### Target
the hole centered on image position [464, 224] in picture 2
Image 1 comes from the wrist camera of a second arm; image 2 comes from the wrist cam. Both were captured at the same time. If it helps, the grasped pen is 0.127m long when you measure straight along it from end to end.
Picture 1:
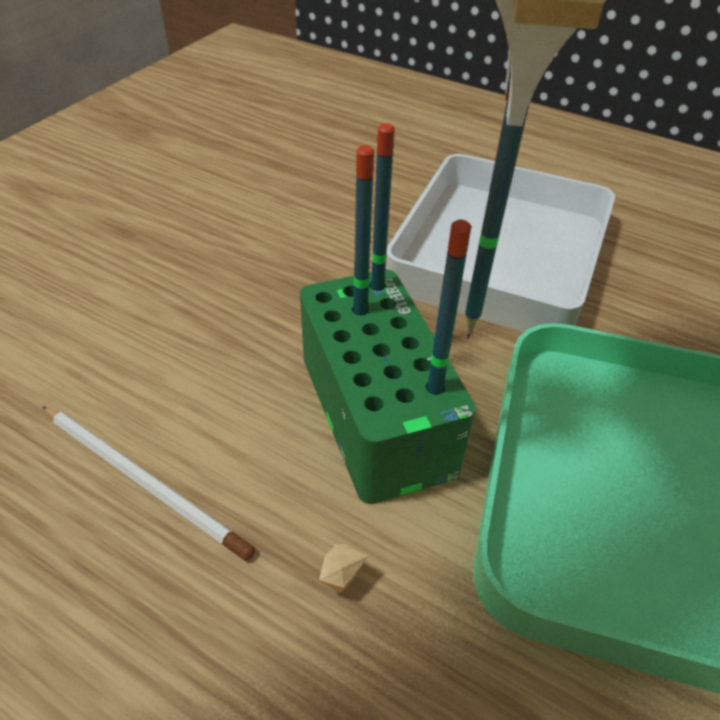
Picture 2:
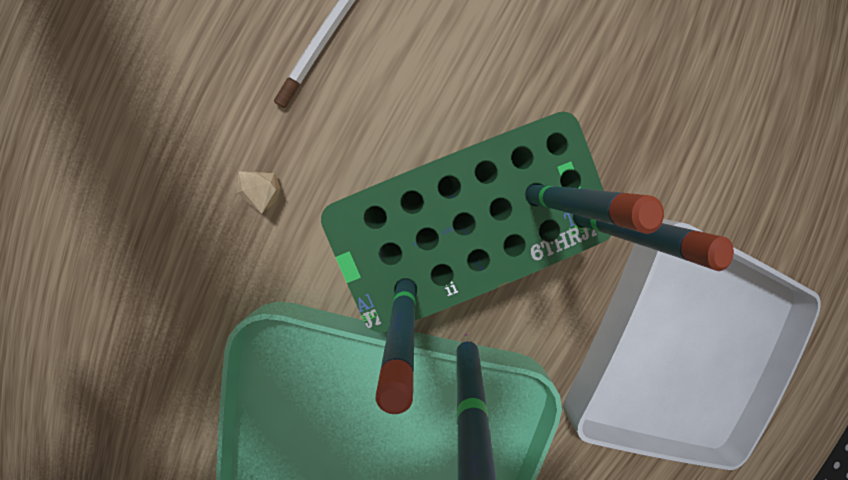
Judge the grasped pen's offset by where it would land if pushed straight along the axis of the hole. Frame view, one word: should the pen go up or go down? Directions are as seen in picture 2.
up

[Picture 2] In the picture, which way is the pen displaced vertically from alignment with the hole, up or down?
Down

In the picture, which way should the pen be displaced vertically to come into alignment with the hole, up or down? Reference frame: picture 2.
Up

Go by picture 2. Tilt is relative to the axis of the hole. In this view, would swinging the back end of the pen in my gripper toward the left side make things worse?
Yes

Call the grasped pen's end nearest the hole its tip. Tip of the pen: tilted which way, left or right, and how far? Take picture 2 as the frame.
4° to the right

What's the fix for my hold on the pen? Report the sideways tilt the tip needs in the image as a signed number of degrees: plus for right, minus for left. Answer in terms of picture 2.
-4°
